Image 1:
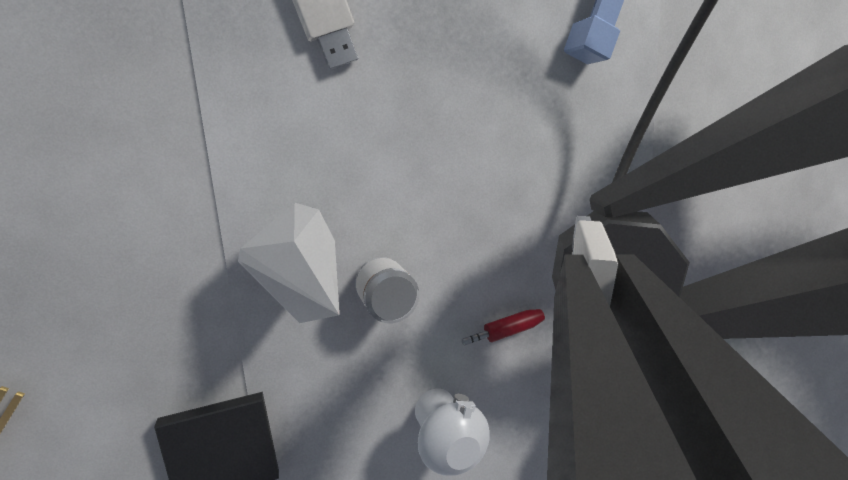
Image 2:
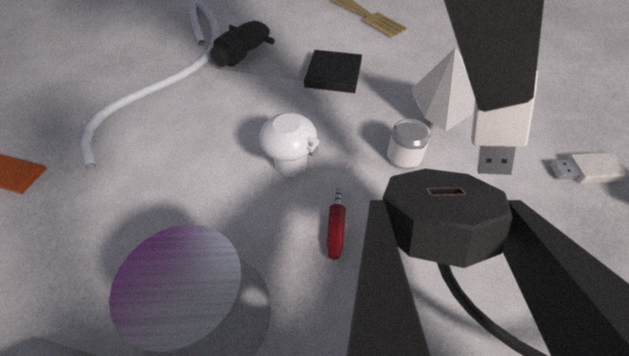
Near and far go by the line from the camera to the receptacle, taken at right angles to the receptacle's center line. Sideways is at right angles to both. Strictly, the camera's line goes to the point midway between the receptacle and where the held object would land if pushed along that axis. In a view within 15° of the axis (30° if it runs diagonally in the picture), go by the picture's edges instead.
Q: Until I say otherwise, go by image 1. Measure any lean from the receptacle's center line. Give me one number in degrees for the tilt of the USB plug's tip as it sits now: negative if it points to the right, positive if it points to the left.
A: -4°
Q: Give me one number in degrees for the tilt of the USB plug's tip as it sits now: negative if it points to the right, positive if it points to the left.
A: -4°
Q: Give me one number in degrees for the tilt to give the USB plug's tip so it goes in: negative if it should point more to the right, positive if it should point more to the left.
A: +4°
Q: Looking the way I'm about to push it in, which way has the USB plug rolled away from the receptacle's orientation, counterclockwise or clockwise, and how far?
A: Clockwise, 20°.
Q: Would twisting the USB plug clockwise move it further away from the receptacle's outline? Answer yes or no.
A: Yes
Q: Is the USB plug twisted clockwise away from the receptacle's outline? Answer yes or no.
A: Yes
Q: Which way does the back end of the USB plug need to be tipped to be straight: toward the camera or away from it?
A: The back end needs to be tipped toward the camera.
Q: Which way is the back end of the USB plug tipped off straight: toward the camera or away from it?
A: The back end is tipped away from the camera.
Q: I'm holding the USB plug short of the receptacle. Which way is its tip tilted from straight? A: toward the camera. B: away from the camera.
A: A
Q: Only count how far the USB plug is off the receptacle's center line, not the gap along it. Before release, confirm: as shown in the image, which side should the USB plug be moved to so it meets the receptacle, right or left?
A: Right
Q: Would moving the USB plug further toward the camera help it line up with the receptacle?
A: No
